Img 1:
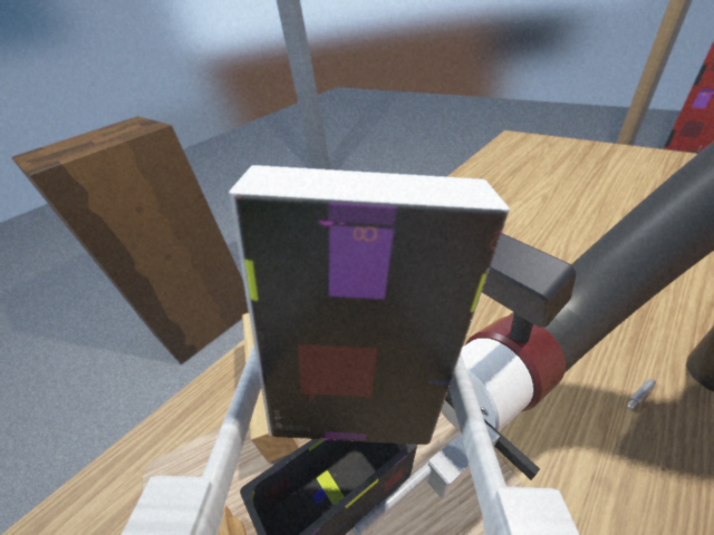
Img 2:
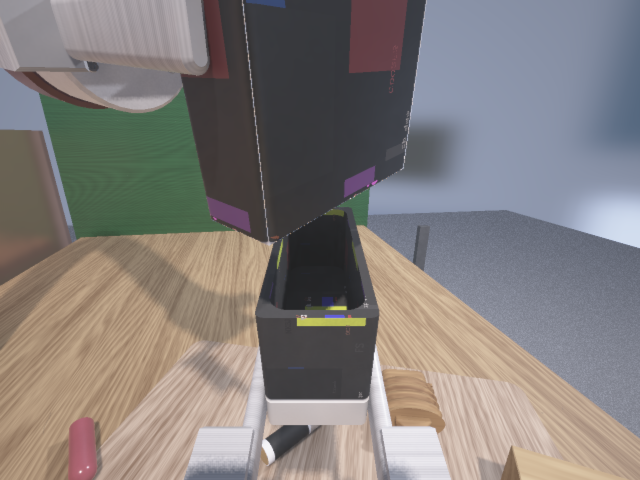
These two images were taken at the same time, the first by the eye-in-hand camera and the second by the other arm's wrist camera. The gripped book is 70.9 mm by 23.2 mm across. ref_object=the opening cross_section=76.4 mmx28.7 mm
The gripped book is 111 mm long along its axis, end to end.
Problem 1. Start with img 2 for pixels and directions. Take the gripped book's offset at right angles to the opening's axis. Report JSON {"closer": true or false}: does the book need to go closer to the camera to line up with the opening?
{"closer": false}
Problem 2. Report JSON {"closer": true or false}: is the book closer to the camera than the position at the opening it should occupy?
{"closer": true}
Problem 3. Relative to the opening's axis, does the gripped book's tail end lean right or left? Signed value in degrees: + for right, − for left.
-1
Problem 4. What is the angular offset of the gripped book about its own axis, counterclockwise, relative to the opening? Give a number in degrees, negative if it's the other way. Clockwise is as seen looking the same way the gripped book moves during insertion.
-38
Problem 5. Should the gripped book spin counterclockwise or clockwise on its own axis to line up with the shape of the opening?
Counterclockwise
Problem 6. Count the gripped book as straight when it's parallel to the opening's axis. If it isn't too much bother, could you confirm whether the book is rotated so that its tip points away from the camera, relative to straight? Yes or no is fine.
Yes
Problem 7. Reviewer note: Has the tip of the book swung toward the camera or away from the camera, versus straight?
The tip has swung 3° away from the camera.
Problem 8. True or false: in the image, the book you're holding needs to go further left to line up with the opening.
True
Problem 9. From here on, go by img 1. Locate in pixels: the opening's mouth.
[334, 465]
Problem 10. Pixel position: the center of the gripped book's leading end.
[351, 417]
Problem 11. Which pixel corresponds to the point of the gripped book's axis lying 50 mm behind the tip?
[357, 341]
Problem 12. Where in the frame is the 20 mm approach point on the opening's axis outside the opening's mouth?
[332, 444]
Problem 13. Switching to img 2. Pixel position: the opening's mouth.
[317, 245]
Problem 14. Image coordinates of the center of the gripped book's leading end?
[324, 189]
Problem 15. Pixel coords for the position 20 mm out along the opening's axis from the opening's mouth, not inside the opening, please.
[317, 196]
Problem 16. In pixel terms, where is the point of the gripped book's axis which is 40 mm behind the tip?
[324, 37]
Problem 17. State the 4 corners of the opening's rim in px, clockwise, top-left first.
[288, 209], [345, 209], [368, 310], [266, 310]
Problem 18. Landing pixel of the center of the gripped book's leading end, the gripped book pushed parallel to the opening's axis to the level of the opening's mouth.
[323, 261]
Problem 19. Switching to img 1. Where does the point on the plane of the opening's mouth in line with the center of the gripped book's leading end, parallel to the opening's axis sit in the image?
[351, 446]
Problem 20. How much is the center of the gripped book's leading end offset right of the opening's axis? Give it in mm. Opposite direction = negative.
8.8
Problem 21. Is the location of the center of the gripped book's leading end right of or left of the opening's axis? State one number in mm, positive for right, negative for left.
8.8
